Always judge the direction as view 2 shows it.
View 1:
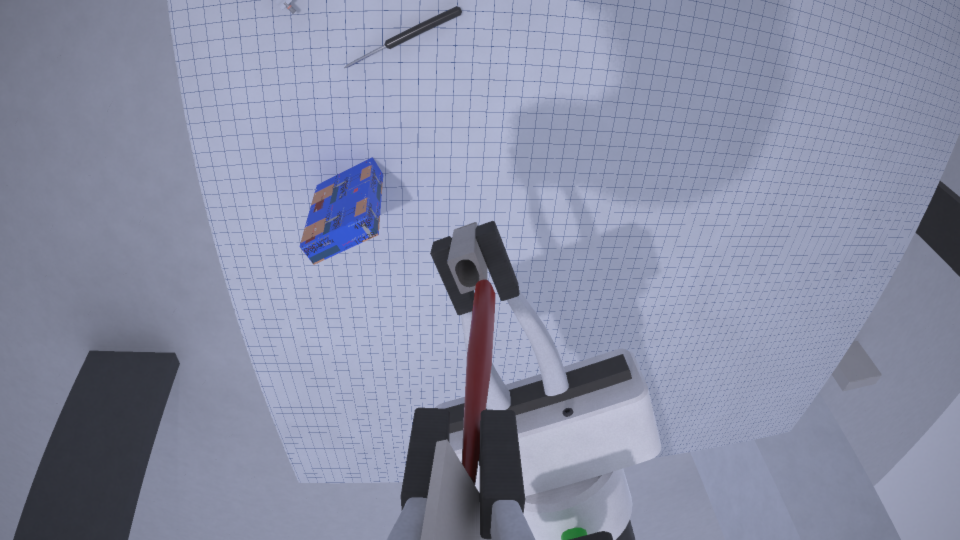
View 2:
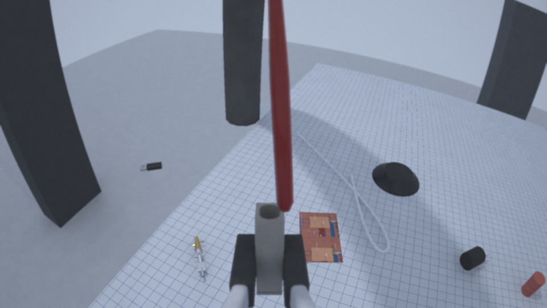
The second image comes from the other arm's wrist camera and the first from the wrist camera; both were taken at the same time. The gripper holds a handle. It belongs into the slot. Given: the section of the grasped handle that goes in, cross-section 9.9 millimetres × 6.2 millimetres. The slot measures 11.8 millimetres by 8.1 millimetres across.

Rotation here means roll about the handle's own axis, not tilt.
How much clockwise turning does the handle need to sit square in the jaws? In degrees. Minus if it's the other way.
23
